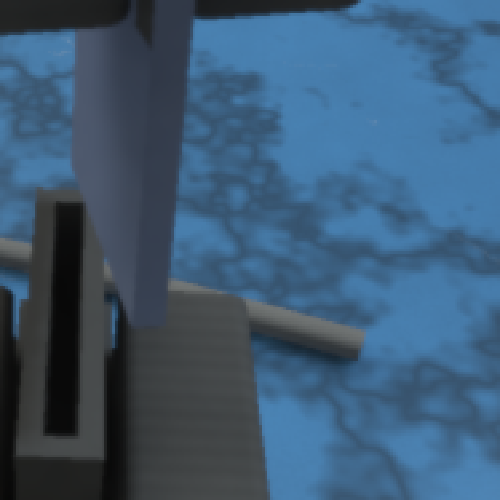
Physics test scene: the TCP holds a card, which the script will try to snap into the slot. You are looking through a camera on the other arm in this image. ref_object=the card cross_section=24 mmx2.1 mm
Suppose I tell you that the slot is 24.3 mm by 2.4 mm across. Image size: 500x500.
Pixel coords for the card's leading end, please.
[111, 236]
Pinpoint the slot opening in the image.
[65, 305]
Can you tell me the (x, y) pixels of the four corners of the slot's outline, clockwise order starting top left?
[55, 201], [84, 202], [78, 437], [42, 435]
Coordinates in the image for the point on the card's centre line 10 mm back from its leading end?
[119, 103]
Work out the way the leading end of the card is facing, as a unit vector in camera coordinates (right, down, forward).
[-0.01, 0.85, 0.52]
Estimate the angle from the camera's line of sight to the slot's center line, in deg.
45
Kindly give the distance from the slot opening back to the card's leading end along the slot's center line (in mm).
6.0
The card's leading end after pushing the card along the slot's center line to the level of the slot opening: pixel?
[106, 296]
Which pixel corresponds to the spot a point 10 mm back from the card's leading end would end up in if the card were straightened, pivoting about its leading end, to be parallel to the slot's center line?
[120, 120]
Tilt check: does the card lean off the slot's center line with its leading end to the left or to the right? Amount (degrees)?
1° right
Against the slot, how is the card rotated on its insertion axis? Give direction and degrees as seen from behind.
Anticlockwise 10°
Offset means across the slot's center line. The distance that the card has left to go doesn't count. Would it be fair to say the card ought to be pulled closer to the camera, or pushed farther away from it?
pulled
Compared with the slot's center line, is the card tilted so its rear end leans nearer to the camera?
no
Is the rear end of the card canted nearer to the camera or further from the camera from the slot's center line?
further
